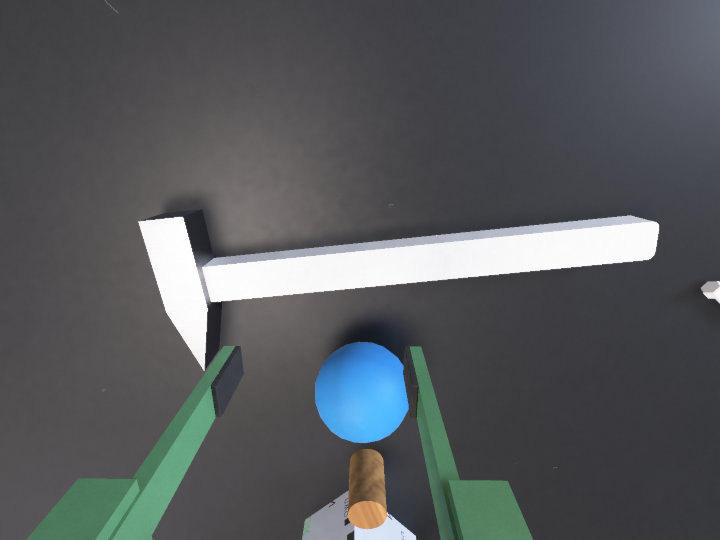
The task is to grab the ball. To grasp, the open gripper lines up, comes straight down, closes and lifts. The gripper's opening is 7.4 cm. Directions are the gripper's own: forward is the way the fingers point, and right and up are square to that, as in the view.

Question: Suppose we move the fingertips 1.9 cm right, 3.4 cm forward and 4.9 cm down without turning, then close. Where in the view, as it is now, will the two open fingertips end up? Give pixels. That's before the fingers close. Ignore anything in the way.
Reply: (300, 399) and (426, 399)

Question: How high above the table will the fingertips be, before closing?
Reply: 3.5 cm

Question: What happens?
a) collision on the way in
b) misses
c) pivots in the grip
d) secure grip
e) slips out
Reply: d
